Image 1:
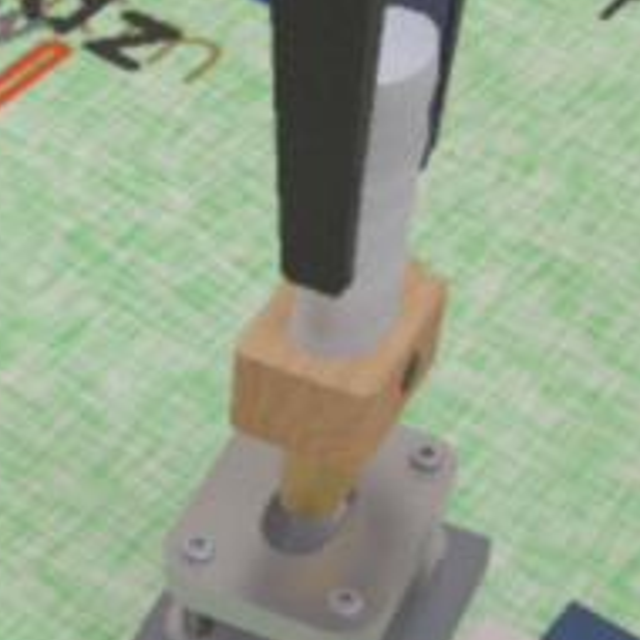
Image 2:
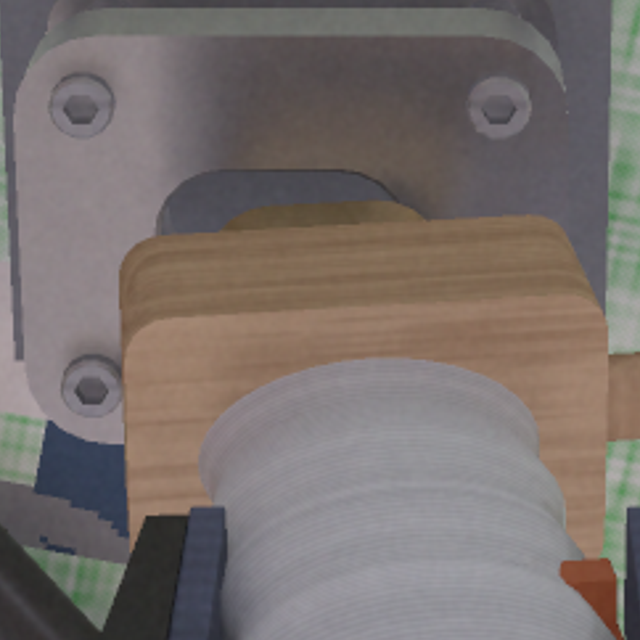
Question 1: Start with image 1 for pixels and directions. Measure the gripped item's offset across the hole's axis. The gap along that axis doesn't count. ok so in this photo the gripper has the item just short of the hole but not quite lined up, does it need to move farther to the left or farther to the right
farther to the left

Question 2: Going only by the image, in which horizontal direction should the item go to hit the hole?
Leftward

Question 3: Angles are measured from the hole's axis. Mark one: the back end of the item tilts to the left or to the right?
right

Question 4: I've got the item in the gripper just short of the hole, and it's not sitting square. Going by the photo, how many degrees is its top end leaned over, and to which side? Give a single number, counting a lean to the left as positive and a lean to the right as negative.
-3°

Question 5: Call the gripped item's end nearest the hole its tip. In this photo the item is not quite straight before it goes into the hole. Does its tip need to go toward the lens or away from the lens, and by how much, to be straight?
Away from the lens, 7°

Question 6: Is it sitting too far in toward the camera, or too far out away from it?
Too far out away from it
